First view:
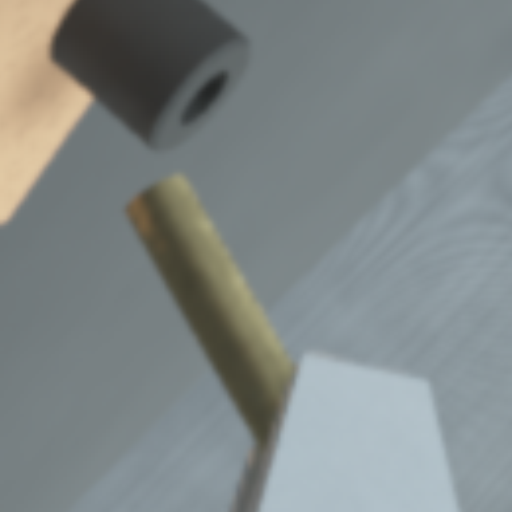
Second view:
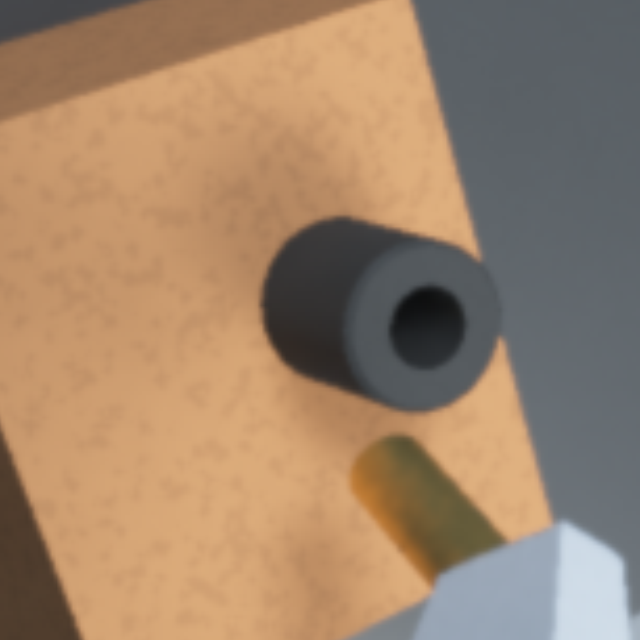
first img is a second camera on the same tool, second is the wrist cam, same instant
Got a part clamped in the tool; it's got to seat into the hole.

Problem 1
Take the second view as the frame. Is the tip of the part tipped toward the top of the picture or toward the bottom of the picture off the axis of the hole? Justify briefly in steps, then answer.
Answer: Tip at [388, 470]
10 mm back along its center line: [467, 561]
If it were straight, that would be at [481, 508]
The difference has a component of 56.1 px toward the bottom of the picture
At about 18.18 px/mm, that's 56.1 / 18.18 = 3.1 mm
Its tail end leans asin(3.1 / 10) = 18° that way, so its tip points toward the top of the picture
Answer: Up
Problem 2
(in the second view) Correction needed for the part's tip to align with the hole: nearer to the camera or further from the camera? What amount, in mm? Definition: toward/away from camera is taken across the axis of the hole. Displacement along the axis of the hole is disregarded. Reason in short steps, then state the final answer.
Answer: The second view: tip at [388, 470], hole at [428, 327]
The first view: tip at [155, 195], hole at [204, 98]
Let g be the gap along the axis, d the offset away from the second view's camera, and s the offset downward in the second view
s ≈ 8.7 mm
In the second view it looks 0.3 mm out along the axis: 0.53 g + 0.85 d - 0.05 s = 0.3
In the first view it looks 1.8 mm out along the axis: 0.96 g + 0.25 d - 0.12 s = 1.8
Solving: g = 3.3 mm, d = -1.2 mm
Answer: 1.2 mm further
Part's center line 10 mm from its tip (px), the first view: [225, 317]
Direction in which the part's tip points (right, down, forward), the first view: [-0.52, -0.84, 0.11]
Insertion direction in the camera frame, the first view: [-0.76, -0.65, 0.03]
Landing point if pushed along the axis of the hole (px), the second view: [360, 459]
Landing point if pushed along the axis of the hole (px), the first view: [122, 165]
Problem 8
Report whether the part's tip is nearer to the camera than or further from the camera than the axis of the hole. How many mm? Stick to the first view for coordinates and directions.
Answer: 4.7 mm nearer
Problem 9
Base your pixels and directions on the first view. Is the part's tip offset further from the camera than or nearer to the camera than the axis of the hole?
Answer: Nearer
